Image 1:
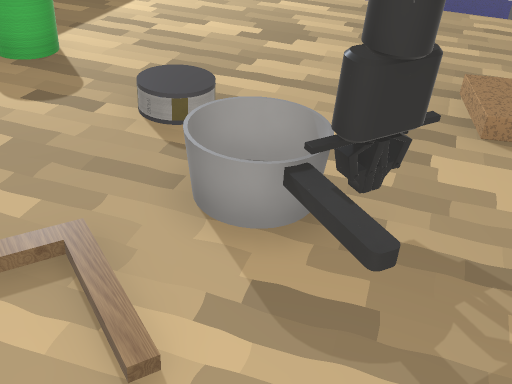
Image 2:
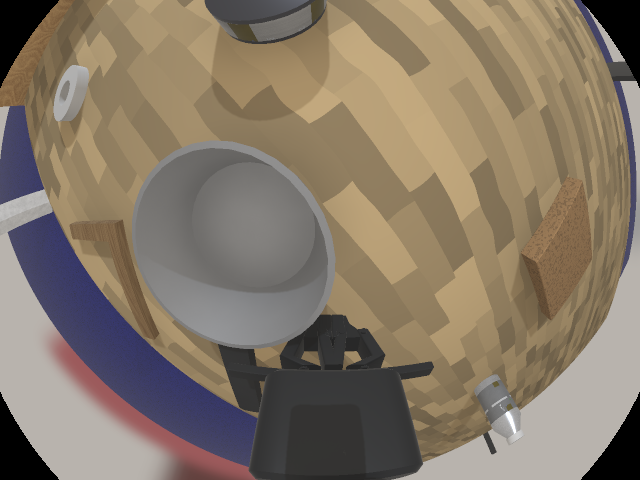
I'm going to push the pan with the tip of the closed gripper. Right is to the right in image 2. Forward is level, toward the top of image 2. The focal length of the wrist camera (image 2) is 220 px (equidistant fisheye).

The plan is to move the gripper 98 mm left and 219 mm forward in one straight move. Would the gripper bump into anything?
Yes.
